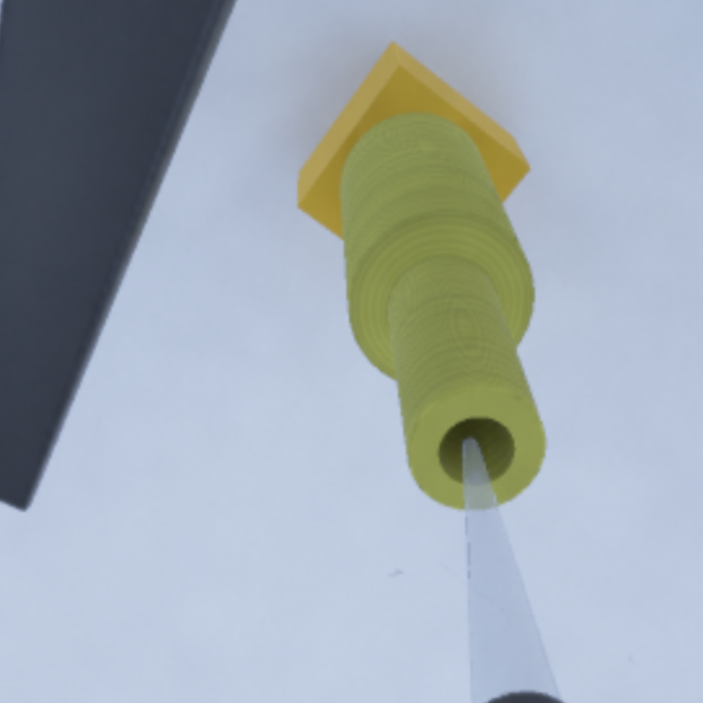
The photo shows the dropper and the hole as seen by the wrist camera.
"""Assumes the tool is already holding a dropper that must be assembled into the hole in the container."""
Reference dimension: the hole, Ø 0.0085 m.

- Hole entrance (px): [476, 451]
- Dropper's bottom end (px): [470, 444]
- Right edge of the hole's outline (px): [514, 442]
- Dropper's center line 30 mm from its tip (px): [500, 618]
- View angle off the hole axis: 26.8 deg
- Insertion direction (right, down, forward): [0.04, -0.54, 0.84]
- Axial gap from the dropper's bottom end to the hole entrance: 0.9 mm
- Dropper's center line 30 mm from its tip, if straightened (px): [504, 588]
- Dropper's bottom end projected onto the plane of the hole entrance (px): [469, 440]
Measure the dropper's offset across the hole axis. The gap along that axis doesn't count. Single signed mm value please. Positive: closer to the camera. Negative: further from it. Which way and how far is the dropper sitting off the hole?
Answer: 1.5
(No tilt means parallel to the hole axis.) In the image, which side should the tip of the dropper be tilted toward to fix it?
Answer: Left
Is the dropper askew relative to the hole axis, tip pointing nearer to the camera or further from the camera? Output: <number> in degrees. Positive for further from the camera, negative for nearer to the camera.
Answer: -6.2
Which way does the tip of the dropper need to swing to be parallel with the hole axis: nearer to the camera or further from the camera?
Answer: Further
